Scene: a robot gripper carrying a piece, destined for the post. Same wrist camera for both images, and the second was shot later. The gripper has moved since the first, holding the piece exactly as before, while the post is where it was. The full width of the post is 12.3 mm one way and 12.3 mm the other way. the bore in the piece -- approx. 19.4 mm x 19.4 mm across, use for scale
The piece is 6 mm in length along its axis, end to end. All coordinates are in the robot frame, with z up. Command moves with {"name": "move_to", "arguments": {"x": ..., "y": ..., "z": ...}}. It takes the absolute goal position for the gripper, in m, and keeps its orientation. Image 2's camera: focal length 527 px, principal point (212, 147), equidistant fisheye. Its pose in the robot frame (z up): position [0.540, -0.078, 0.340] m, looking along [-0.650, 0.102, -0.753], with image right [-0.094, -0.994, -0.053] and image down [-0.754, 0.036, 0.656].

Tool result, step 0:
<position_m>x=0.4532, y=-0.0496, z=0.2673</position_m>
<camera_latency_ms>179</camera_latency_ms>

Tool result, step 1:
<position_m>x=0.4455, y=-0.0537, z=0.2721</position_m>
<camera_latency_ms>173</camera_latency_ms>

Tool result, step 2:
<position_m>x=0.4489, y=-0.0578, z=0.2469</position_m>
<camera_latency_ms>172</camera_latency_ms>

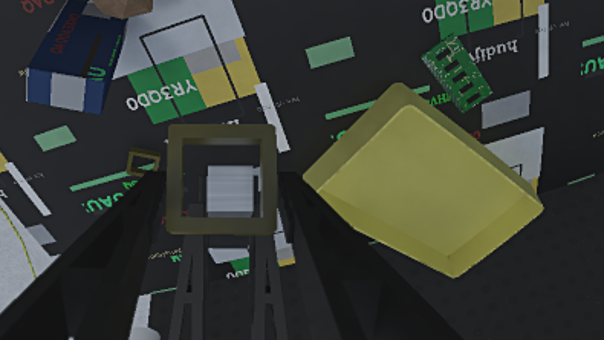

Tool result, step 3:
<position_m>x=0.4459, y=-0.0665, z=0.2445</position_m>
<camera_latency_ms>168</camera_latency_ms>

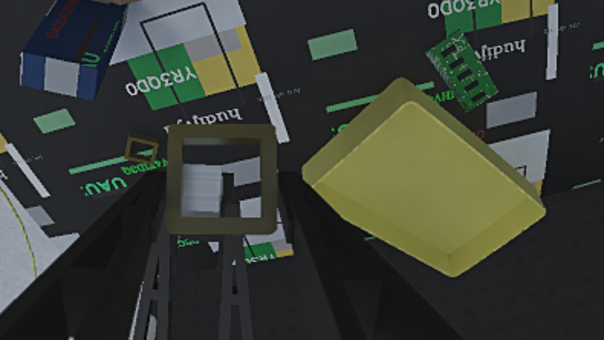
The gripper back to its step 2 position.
{"name": "move_to", "arguments": {"x": 0.4489, "y": -0.0578, "z": 0.2469}}
